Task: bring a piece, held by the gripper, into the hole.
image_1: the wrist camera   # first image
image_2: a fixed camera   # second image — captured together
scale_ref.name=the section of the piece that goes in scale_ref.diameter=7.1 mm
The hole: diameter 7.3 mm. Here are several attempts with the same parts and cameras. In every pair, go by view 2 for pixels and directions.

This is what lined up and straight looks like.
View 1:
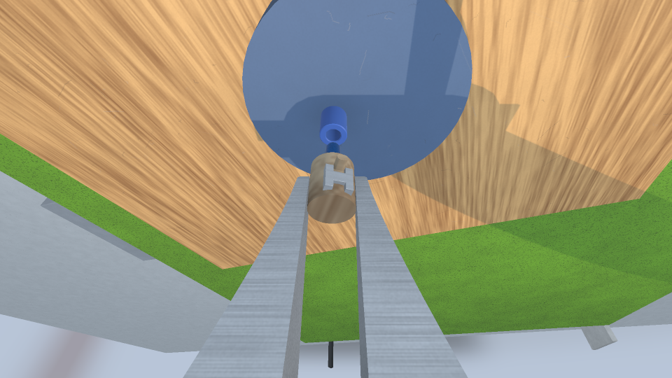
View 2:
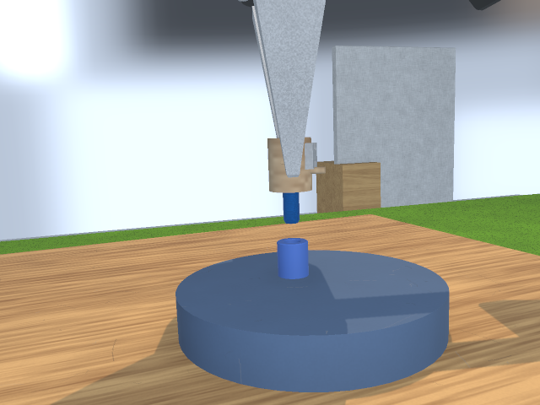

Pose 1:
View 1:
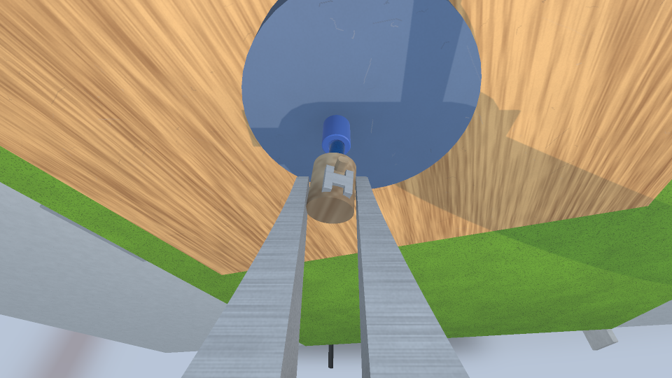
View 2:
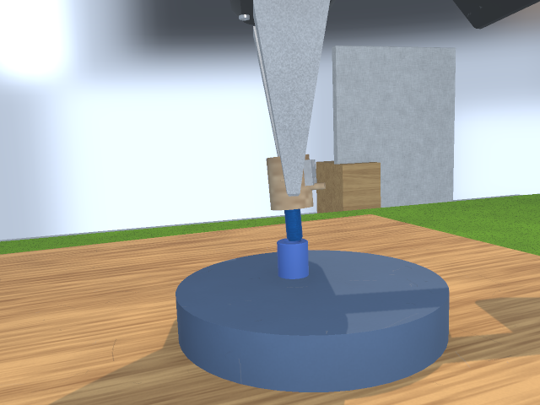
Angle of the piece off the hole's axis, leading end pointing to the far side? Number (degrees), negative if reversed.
-4
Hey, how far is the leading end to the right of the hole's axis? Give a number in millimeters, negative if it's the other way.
1.2
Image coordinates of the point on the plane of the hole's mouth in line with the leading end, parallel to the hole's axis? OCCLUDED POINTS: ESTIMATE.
(295, 241)
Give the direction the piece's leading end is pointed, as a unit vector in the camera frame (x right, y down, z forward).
[0.09, 0.99, 0.07]
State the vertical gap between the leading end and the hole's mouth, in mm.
0.4 mm
